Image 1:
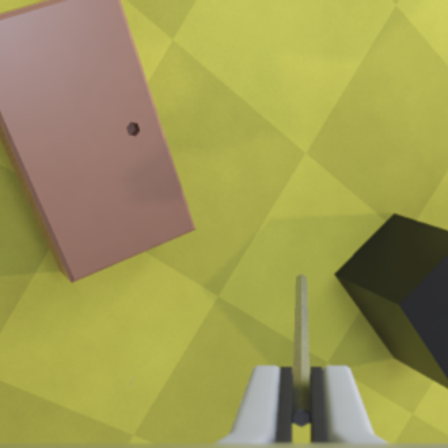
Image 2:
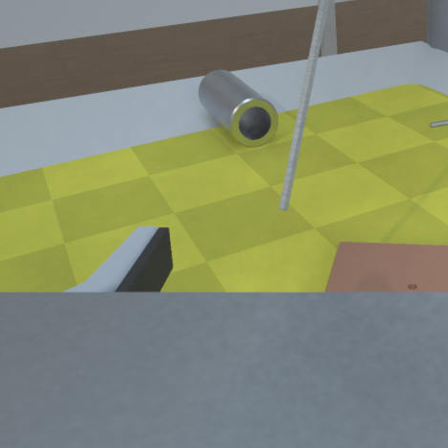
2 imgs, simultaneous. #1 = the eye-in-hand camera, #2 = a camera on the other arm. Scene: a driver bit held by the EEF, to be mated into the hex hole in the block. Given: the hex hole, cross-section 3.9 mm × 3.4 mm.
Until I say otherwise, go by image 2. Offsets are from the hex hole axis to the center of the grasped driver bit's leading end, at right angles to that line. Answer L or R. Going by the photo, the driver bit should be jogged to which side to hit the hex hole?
R
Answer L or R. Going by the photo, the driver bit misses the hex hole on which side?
L
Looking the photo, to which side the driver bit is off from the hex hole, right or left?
Left
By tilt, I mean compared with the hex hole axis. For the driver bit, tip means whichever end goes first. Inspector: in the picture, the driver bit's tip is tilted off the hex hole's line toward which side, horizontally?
Left
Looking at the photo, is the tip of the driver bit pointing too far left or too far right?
It's pointing too far left.
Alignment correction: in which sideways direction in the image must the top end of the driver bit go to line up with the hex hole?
Left
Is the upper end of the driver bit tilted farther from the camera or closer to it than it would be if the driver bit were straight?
farther
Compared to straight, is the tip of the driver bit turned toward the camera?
Yes
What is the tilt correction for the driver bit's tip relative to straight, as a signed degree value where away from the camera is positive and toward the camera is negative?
+26.9°
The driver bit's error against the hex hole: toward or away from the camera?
Toward
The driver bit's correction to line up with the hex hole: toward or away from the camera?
Away
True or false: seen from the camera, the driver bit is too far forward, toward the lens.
True
